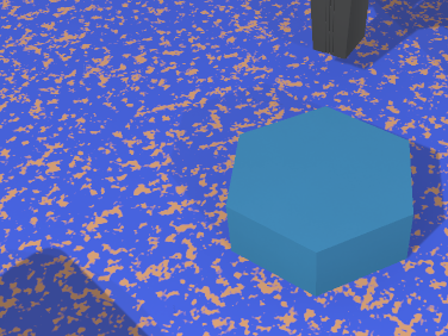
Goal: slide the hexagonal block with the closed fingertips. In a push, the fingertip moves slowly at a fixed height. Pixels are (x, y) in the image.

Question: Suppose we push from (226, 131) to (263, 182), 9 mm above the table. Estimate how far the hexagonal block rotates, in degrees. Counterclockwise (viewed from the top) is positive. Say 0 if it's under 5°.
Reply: 20
